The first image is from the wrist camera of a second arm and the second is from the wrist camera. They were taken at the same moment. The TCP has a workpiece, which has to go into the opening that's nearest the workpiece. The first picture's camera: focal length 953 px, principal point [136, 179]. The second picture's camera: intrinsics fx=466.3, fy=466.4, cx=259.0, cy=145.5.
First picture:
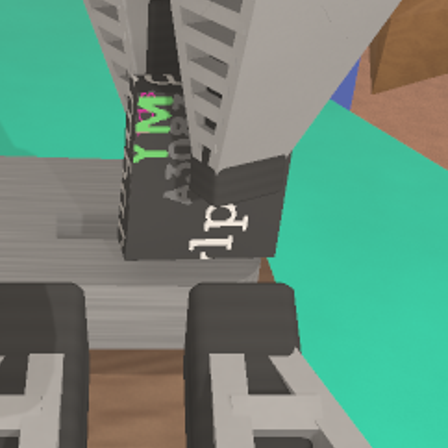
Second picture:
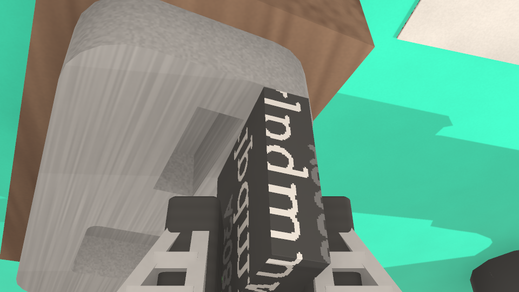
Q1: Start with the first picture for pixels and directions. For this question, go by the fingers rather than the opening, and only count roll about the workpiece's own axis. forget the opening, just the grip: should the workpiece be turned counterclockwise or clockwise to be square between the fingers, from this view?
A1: counterclockwise

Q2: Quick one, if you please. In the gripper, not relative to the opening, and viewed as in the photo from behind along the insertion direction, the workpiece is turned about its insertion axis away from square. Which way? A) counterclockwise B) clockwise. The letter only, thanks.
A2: B

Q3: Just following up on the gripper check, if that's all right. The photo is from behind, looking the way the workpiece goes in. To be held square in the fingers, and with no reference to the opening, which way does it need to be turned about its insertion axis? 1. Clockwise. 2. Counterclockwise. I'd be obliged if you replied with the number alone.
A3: 2

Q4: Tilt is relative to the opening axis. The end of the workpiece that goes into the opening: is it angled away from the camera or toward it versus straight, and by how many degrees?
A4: Toward the camera, 2.3°

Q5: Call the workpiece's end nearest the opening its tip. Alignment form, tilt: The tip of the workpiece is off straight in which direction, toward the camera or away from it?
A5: The tip is off straight by 2.3° toward the camera.

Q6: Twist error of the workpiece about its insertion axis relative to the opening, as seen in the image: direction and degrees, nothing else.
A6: counterclockwise 5.5°

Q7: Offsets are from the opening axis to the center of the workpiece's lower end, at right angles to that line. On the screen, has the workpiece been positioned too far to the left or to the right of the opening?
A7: It has been positioned too far to the right.

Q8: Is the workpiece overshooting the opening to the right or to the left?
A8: right

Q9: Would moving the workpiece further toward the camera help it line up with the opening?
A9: No
